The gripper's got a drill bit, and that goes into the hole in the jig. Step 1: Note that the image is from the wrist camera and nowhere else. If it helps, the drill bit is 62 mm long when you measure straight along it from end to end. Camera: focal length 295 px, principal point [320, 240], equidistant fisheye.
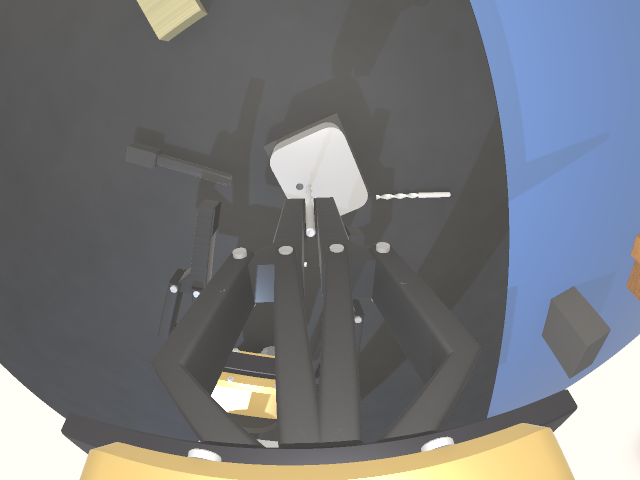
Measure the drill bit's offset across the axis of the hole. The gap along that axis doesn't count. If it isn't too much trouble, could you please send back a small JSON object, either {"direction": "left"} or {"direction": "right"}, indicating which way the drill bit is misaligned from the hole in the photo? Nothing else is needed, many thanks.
{"direction": "right"}

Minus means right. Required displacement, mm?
5.6 mm

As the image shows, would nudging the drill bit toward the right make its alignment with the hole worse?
Yes

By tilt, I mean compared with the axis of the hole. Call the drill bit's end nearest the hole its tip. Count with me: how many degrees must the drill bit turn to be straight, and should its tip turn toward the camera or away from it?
2 degrees, toward the camera.

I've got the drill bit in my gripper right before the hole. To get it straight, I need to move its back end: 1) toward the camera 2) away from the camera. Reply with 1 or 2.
2
